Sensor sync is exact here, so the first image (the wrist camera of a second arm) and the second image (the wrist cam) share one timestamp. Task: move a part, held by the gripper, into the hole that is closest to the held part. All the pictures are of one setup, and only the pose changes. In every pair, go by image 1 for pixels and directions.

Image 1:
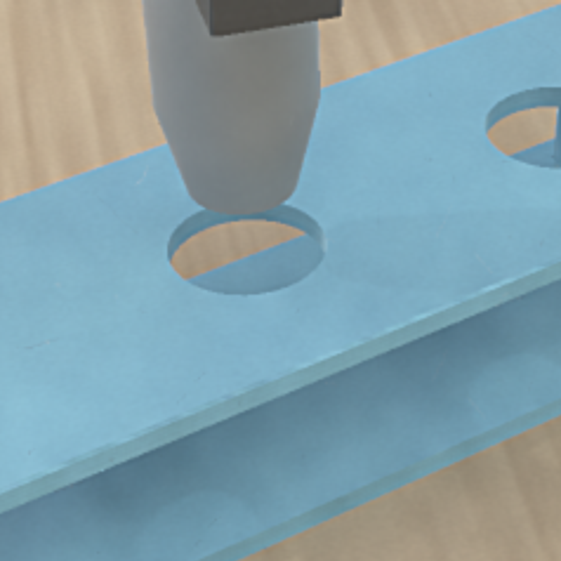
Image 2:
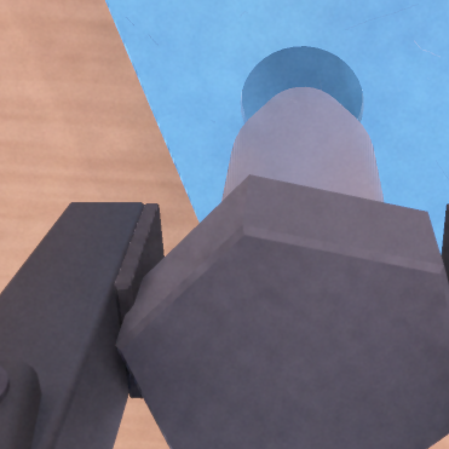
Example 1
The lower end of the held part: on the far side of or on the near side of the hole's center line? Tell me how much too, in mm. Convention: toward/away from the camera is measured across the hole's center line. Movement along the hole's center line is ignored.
0 mm
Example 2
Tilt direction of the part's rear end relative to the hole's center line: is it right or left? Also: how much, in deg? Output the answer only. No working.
0.0 deg
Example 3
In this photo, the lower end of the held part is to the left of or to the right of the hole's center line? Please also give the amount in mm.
0 mm
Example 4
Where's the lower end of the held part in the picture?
(242, 182)
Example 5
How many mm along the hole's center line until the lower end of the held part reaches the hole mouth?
9 mm

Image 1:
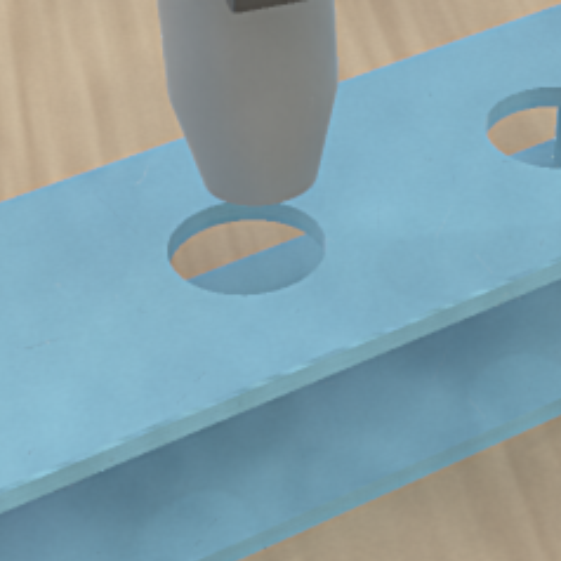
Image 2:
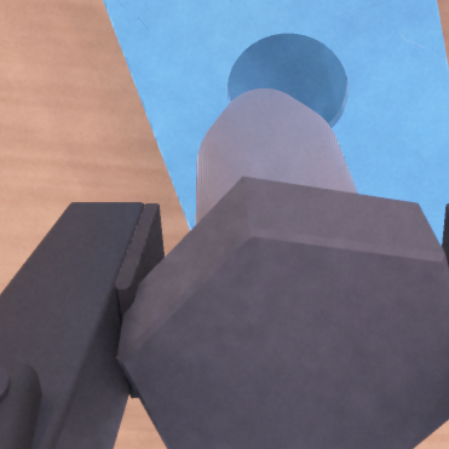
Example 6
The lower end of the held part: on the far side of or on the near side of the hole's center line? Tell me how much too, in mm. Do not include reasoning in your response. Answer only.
3 mm to the near side
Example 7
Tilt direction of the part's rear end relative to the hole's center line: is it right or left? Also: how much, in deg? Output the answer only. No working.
1.2 deg left
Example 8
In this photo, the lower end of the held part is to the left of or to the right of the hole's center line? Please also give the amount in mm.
2 mm right
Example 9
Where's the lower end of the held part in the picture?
(260, 176)
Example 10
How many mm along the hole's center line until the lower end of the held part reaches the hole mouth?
12 mm

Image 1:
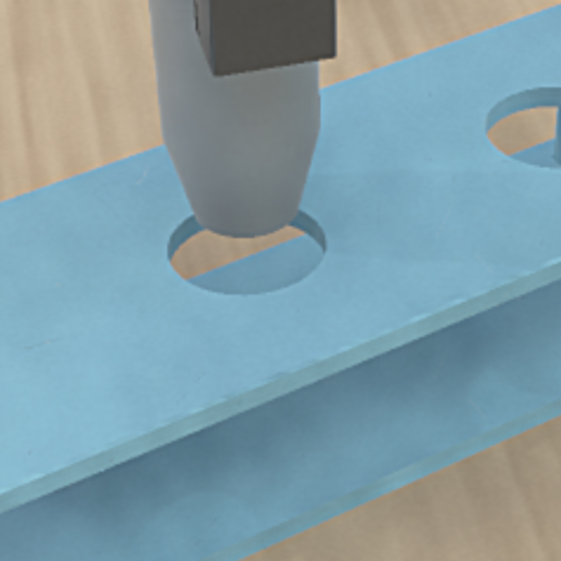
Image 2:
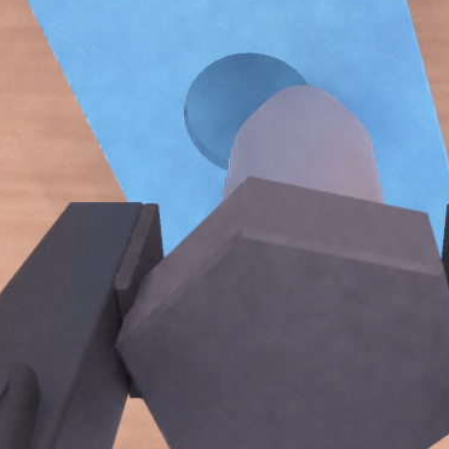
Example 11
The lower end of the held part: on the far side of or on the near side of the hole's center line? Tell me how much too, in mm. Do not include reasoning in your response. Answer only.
8 mm to the far side
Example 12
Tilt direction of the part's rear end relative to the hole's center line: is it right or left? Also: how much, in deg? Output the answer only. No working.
0.0 deg
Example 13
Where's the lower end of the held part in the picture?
(246, 206)
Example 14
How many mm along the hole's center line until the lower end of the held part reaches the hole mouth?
0 mm

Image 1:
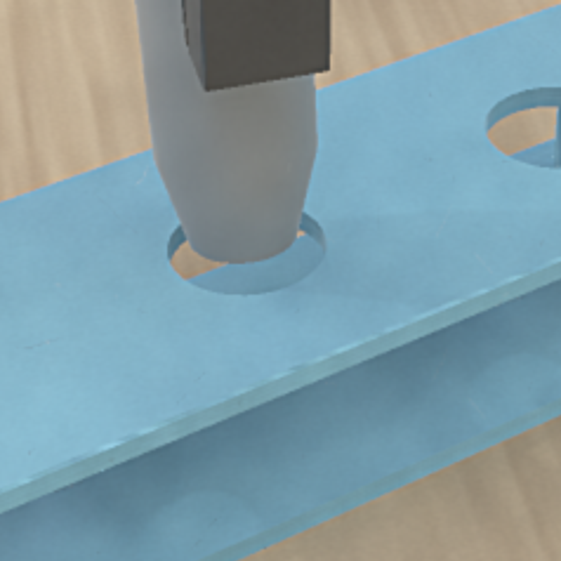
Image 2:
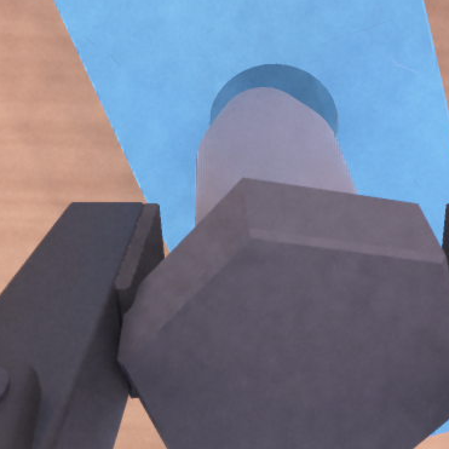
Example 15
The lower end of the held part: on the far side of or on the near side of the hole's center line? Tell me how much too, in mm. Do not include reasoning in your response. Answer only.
2 mm to the near side
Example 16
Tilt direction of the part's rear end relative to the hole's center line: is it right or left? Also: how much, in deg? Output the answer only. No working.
0.8 deg left
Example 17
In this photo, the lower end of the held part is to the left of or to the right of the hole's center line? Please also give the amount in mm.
0 mm
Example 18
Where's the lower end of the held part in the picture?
(242, 233)
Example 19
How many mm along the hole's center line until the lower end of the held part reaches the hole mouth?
3 mm

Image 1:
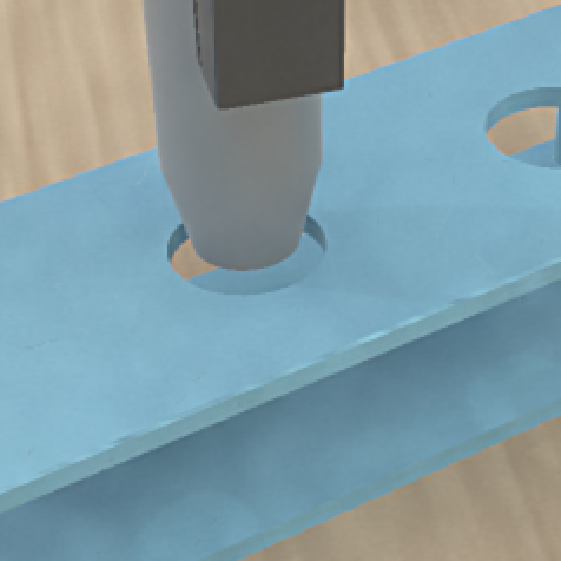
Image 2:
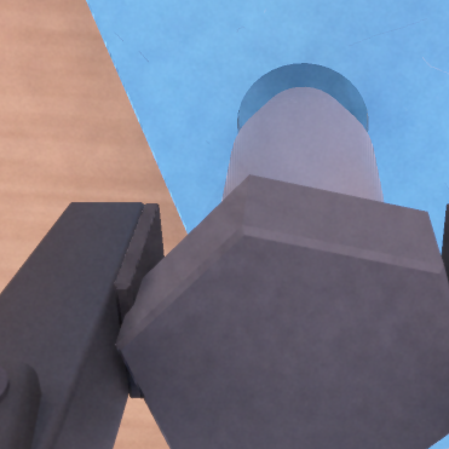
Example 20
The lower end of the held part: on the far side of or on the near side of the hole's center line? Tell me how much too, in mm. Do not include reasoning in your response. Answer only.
0 mm
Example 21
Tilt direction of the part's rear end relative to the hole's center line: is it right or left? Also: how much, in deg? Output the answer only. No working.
0.0 deg
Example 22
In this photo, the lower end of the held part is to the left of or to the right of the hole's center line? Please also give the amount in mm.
0 mm
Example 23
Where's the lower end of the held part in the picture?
(246, 237)
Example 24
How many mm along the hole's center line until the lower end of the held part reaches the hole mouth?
1 mm

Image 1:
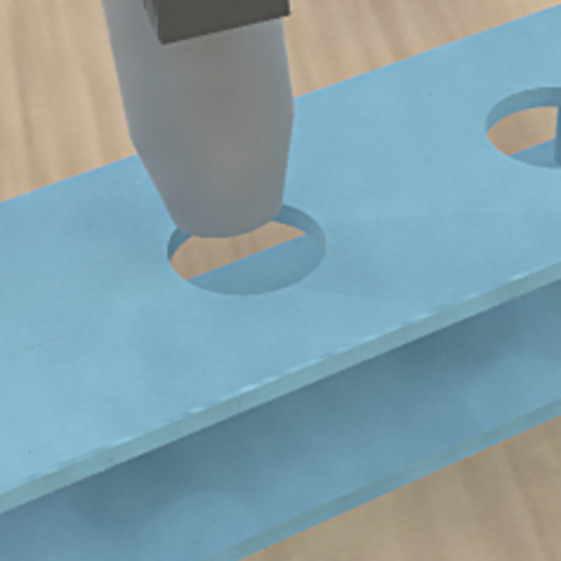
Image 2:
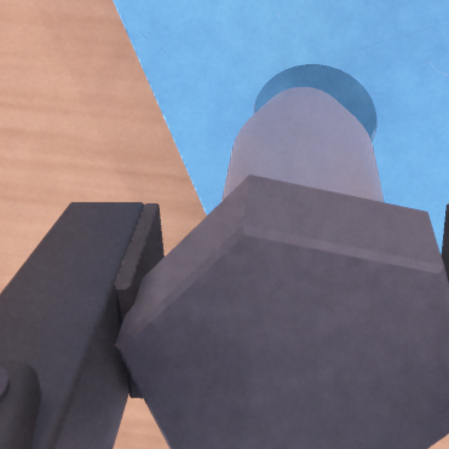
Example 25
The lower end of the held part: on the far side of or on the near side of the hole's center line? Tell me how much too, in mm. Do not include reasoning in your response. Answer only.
2 mm to the near side
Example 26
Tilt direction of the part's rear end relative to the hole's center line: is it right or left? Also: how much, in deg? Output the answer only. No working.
4.9 deg left
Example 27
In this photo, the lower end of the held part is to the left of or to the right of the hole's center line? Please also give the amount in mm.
2 mm left
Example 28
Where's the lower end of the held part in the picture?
(226, 208)
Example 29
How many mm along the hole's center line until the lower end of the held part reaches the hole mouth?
7 mm
